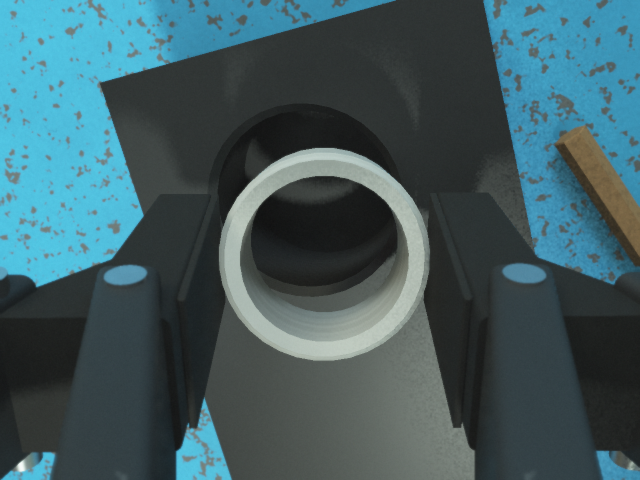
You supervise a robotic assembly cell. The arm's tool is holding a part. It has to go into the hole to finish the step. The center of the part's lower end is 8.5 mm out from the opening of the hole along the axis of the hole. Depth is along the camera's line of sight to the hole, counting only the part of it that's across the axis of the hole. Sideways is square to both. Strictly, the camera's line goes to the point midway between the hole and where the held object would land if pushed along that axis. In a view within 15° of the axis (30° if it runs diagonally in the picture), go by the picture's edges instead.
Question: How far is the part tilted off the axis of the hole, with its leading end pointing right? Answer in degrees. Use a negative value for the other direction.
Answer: -3
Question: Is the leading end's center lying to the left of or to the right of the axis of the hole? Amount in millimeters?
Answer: right, 6.2 mm
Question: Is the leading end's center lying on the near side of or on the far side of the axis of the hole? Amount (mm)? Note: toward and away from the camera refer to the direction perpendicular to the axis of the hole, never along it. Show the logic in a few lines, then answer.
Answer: Leading end at (324, 240), hole at (304, 203)
Gap along the axis ≈ 8.5 mm
Pushed straight in, it lands at (331, 226)
Its miss has a component of 5.6 px to the far side
Scale that way ≈ 5.43 px/mm
Offset = 5.6 / 5.43 = 1.0 mm
So: far side, 1.0 mm
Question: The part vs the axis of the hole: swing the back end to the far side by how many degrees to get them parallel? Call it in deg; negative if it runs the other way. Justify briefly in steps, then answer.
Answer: If it were straight, the part would be seen about 20° from end-on
It's seen about 9° from end-on
Its back end leans 20 - 9 = 11° to the near side, so its leading end points to the far side
So: +11
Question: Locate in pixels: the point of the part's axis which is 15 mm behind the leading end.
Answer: (324, 257)
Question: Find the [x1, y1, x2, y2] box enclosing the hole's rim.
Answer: [215, 112, 395, 289]
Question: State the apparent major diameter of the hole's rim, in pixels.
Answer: 183 px
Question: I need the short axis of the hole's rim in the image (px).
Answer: 173 px
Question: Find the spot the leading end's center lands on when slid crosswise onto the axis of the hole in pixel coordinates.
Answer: (295, 216)
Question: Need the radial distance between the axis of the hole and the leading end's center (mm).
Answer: 6.3 mm
